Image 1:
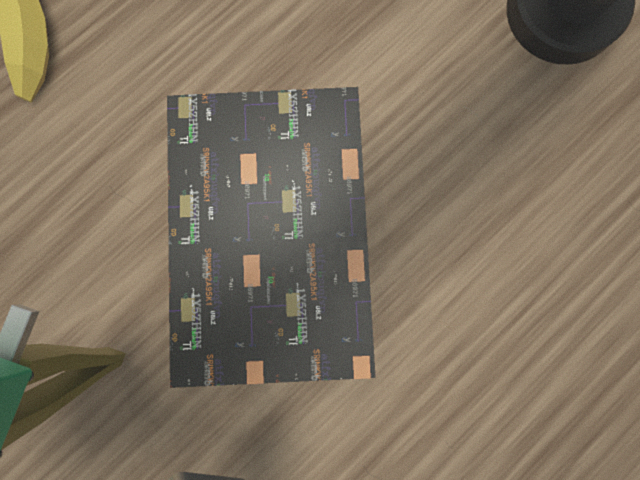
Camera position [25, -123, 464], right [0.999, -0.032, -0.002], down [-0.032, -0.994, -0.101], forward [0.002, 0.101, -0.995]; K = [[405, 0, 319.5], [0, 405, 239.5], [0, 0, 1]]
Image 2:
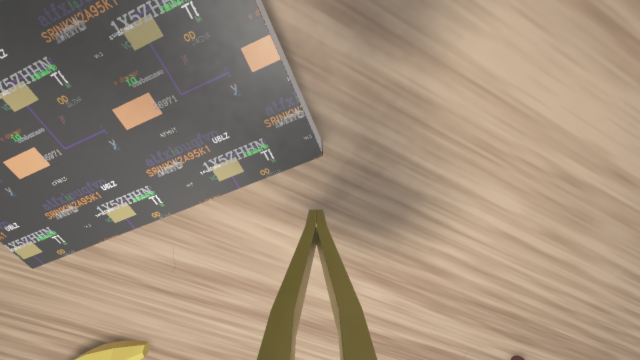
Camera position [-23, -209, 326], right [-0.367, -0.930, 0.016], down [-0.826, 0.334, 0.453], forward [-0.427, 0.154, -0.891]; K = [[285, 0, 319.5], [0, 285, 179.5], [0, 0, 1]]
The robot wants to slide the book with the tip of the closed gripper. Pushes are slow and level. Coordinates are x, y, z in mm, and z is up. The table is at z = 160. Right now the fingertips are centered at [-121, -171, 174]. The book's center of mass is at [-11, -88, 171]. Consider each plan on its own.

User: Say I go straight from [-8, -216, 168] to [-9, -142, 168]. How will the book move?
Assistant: It slides along with almost no turn.

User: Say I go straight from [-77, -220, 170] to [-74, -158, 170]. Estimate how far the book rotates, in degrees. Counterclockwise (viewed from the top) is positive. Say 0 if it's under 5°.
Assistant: -10

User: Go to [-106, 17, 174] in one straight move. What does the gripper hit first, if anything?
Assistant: Nothing

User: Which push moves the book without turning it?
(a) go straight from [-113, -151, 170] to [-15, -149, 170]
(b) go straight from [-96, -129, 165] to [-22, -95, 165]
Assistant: (b)

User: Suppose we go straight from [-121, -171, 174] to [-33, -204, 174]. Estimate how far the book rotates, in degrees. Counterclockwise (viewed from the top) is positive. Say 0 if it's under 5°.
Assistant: 20

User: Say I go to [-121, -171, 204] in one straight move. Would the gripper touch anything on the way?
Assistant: No

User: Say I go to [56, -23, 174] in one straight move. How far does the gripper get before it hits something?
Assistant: About 43 mm

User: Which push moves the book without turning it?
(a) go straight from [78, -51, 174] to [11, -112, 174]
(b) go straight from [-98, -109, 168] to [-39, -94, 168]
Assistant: (b)

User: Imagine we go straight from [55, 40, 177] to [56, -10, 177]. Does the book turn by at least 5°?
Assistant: Yes

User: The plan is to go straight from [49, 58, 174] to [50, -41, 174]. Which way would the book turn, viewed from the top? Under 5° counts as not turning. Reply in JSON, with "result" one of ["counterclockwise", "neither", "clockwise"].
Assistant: {"result": "clockwise"}

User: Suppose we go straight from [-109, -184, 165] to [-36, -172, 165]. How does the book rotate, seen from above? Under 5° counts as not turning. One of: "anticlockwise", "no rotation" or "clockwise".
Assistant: anticlockwise

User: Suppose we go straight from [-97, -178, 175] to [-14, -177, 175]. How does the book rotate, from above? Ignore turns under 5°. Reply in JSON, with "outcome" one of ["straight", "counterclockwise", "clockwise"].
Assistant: {"outcome": "counterclockwise"}
